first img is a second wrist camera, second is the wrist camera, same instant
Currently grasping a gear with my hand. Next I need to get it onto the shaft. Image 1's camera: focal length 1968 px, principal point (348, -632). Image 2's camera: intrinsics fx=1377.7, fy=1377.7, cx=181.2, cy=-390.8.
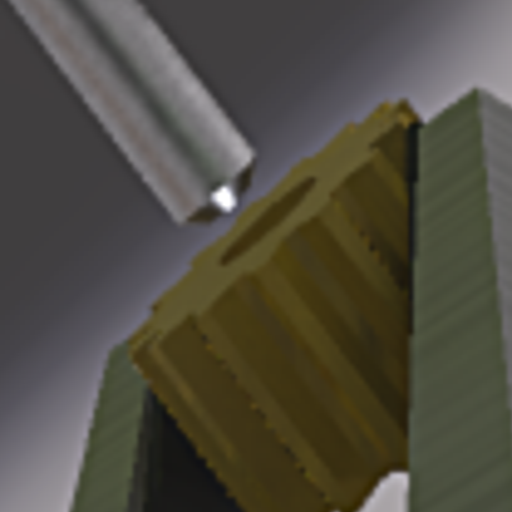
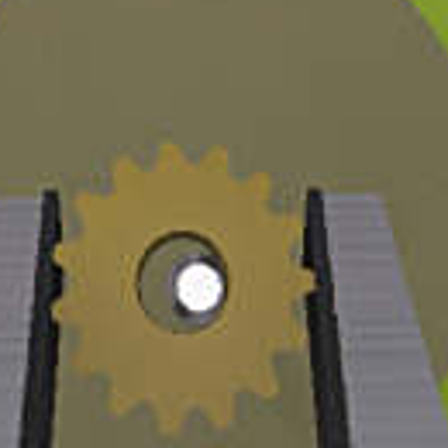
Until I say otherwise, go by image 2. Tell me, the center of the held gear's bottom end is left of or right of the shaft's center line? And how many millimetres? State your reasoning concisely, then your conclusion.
Leading end at (182, 286), shaft at (199, 287)
Gap along the axis ≈ 2.2 mm
Pushed straight on, it lands at (182, 287)
Its miss has a component of 16.7 px left
Scale that way ≈ 10.71 px/mm
Offset = 16.7 / 10.71 = 1.6 mm
Final answer: 1.6 mm left
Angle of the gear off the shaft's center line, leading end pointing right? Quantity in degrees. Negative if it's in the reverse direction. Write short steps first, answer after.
Leading end at (182, 286)
10 mm back along its center line: (182, 282)
If it were straight, that would be at (182, 283)
The difference has a component of 0.3 px right
At about 11.7 px/mm, that's 0.3 / 11.7 = 0.0 mm
Its tail end leans asin(0.0 / 10) = 0° that way
Final answer: 0
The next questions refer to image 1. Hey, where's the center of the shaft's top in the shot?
(228, 203)
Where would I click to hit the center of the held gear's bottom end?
(267, 220)
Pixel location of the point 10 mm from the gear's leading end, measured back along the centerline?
(371, 356)
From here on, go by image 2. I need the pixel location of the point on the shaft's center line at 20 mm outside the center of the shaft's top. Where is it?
(201, 281)
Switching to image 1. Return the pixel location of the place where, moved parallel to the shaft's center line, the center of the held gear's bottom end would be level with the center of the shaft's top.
(245, 191)
